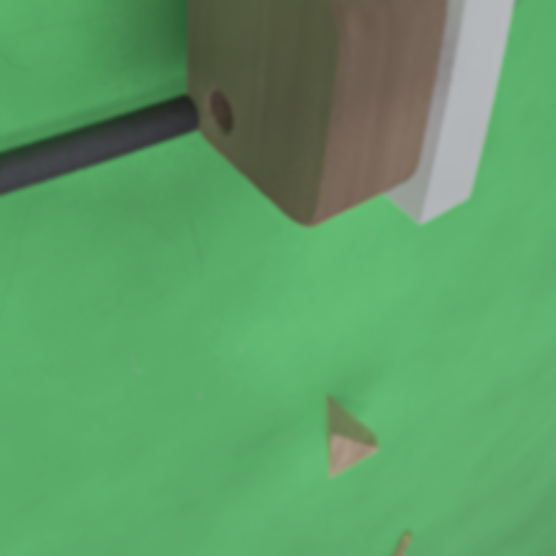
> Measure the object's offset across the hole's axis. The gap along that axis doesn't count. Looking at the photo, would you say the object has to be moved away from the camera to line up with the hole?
Yes

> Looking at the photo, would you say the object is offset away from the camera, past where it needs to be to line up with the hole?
No

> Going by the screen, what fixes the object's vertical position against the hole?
Bring it lower
